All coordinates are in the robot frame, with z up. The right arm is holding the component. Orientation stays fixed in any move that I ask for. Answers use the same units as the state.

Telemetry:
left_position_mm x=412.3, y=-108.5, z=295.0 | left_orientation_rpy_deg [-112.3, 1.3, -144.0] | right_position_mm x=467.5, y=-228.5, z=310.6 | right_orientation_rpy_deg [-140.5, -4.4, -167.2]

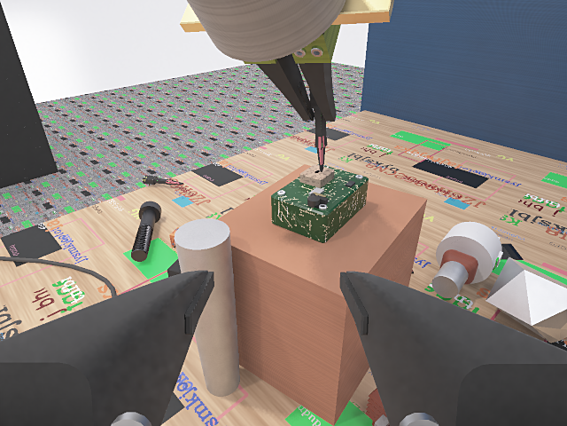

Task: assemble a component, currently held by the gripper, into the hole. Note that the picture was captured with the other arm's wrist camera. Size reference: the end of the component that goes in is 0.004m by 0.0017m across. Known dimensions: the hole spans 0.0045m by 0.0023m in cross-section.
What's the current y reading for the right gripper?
-228.5 mm
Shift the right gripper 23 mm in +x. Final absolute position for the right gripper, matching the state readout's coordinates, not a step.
x=490.5, y=-228.5, z=310.6
